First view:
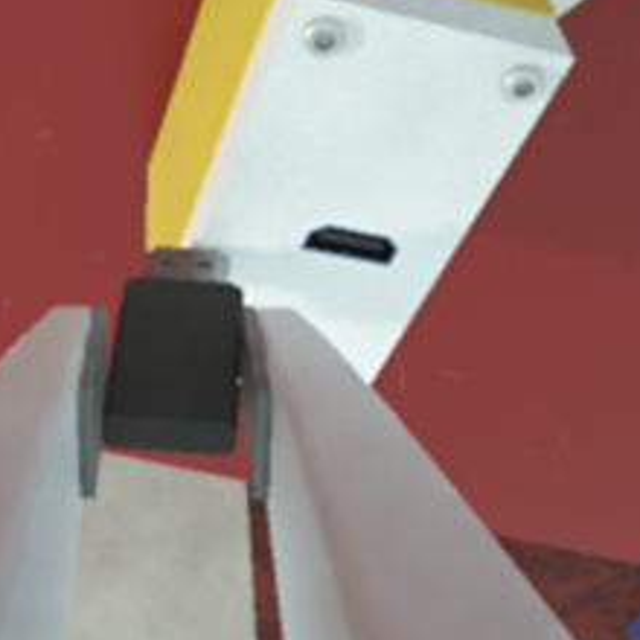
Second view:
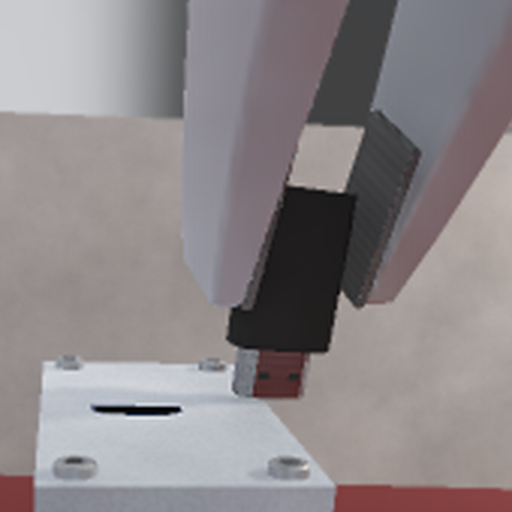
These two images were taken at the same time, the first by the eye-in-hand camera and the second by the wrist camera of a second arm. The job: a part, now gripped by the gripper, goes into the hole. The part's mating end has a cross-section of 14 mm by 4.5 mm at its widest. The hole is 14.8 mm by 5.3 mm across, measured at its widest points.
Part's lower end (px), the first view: (187, 256)
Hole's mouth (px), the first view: (352, 244)
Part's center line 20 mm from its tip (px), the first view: (178, 346)
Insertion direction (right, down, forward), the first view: [0.00, -0.67, 0.75]
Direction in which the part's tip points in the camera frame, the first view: [0.08, -0.64, 0.76]
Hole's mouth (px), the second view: (136, 410)
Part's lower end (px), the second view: (269, 396)
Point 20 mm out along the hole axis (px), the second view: (139, 292)
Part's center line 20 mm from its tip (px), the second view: (287, 286)
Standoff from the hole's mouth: 0.7 mm
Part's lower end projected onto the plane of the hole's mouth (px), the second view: (269, 400)
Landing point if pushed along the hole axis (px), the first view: (187, 253)
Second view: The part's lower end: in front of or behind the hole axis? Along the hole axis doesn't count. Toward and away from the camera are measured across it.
Behind
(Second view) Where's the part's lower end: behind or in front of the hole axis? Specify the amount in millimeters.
12.9 mm behind
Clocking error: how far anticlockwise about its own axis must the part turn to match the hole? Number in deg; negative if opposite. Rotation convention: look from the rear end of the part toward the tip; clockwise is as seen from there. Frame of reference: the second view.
-15
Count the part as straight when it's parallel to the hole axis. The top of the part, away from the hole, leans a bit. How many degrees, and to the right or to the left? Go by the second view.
5° to the right
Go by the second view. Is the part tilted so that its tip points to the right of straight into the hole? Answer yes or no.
no
